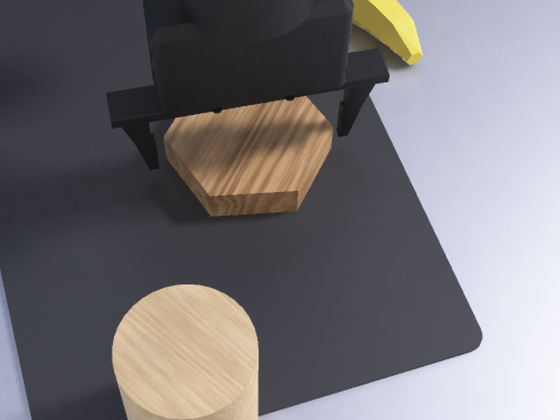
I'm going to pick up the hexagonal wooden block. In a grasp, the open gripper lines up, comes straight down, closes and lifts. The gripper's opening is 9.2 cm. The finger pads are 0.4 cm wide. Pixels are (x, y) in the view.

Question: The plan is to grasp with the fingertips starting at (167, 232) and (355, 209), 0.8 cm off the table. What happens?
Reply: The fingers miss it, and close on air.
